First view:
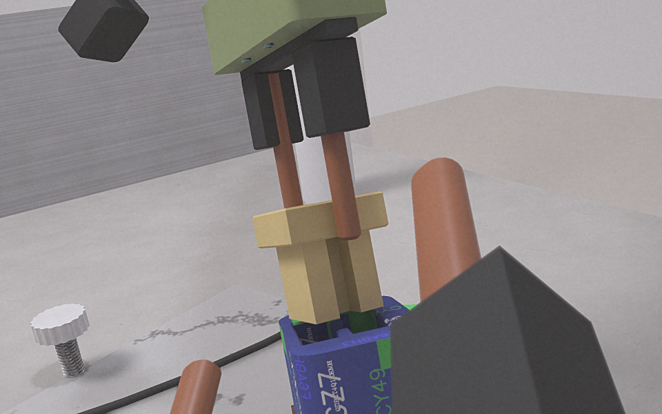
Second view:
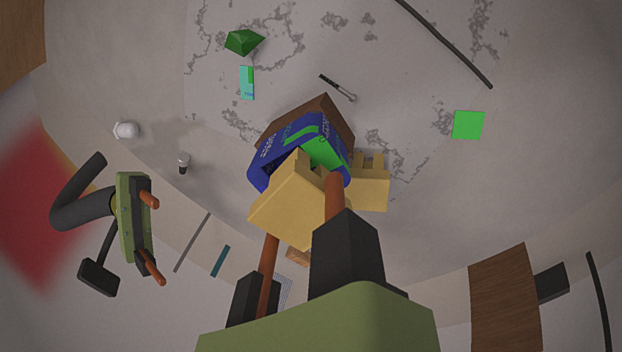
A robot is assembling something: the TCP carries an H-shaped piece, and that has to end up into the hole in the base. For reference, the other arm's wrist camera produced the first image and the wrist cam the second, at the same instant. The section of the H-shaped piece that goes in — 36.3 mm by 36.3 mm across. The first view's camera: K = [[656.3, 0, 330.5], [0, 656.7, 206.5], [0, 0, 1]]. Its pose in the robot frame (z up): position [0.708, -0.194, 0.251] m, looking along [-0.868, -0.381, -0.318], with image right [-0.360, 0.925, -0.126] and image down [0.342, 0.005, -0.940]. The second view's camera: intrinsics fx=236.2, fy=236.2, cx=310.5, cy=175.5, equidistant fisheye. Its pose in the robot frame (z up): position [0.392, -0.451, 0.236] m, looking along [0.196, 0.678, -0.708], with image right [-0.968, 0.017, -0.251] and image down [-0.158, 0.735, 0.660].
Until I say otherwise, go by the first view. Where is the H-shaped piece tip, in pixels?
(335, 312)

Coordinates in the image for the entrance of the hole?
(338, 324)

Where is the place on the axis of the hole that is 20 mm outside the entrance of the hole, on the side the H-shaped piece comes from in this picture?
(331, 284)

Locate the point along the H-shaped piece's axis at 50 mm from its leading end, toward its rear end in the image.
(316, 214)

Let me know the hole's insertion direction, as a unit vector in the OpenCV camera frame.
[0.17, 0.98, 0.09]

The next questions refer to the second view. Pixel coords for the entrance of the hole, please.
(293, 174)

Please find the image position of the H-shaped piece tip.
(300, 174)

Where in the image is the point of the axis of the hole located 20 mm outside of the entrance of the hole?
(290, 189)

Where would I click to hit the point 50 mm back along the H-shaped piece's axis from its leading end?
(299, 213)

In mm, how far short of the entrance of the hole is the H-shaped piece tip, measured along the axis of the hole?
4.1 mm

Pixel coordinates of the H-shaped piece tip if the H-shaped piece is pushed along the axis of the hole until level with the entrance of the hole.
(300, 171)

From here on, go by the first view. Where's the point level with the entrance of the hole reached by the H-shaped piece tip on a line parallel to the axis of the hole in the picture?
(336, 320)

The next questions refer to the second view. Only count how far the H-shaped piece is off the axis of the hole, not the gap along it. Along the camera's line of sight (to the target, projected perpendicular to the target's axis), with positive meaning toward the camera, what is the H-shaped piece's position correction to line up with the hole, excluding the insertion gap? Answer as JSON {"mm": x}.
{"mm": -5.0}

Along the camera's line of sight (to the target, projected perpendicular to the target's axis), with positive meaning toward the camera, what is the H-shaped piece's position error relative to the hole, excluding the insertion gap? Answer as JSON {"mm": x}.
{"mm": 5.0}

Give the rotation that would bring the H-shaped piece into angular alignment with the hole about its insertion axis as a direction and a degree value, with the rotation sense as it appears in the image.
clockwise 15 deg

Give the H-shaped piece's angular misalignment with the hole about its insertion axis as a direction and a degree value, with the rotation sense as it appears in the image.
anticlockwise 15 deg

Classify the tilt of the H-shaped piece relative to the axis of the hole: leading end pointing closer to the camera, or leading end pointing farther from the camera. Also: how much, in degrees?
Farther, 4°

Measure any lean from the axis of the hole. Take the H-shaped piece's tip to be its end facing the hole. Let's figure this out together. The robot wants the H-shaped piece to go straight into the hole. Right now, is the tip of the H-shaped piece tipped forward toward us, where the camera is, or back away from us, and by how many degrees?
Back away from us, 4 degrees.
